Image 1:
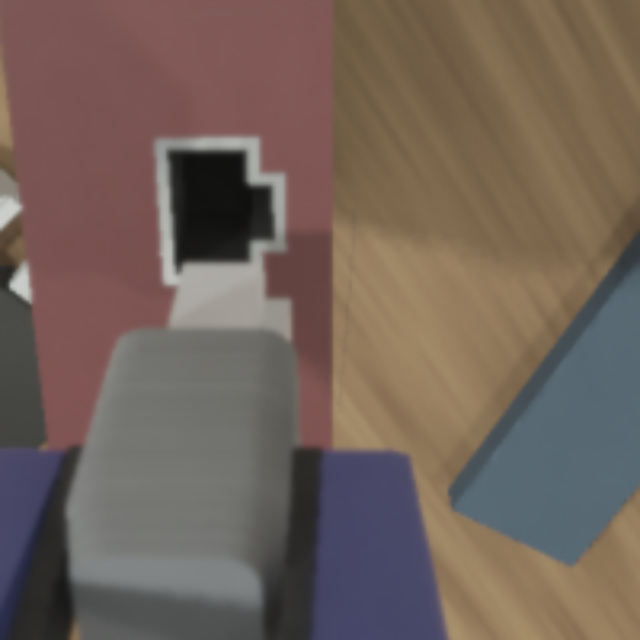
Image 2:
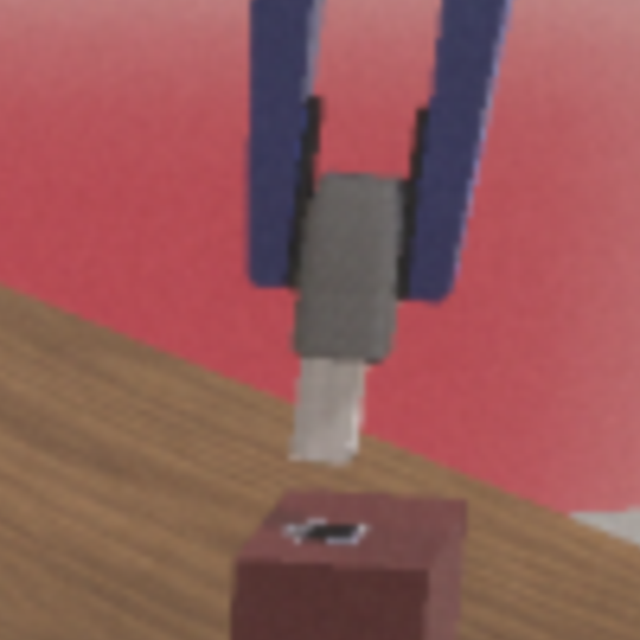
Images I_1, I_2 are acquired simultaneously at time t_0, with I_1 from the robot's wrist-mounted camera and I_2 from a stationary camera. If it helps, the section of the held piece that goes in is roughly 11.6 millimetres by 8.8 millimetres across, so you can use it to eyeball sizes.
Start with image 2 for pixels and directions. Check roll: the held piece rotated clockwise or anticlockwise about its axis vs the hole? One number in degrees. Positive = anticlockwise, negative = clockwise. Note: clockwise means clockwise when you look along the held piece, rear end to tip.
1
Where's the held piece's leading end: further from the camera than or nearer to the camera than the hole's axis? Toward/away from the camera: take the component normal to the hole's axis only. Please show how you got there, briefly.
Image 2: tip at [329, 458], hole at [330, 533]
Image 1: tip at [226, 323], hole at [210, 213]
Let g be the gap along the axis, d the offset away from image 2's camera, and s the offset to the right in image 2
s ≈ -0.9 mm
In image 2 it looks 10.7 mm out along the axis: 0.98 g + 0.2 d = 10.7
In image 1 it looks 9.1 mm out along the axis: 0.38 g + 0.89 d + 0.26 s = 9.1
Solving: g = 9.6 mm, d = 6.4 mm
Answer: Further
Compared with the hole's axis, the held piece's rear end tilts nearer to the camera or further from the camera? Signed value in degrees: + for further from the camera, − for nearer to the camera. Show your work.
If it were straight, the held piece would be seen about 80° from end-on
It's seen about 82° from end-on
Its rear end leans 82 - 80 = 2° further from the camera, so its tip points nearer to the camera
Answer: 2
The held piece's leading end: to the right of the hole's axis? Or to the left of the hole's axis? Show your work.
Tip at [329, 458], hole at [330, 533]
Gap along the axis ≈ 9.7 mm
Pushed straight in, it lands at [325, 524]
Its miss has a component of 6.2 px to the left
Scale that way ≈ 6.84 px/mm
Offset = 6.2 / 6.84 = 0.9 mm
Answer: Left
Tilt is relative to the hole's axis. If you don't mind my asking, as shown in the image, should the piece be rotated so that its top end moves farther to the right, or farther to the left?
Its top end should move 3° farther to the left.
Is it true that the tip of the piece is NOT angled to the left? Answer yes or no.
no
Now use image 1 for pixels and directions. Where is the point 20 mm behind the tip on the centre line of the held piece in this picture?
[203, 458]
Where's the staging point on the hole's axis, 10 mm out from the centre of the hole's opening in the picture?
[204, 259]
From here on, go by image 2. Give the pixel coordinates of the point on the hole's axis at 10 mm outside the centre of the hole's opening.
[335, 464]
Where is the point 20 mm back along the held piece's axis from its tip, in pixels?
[345, 319]
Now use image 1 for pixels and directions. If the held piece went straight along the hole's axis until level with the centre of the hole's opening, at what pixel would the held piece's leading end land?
[231, 275]
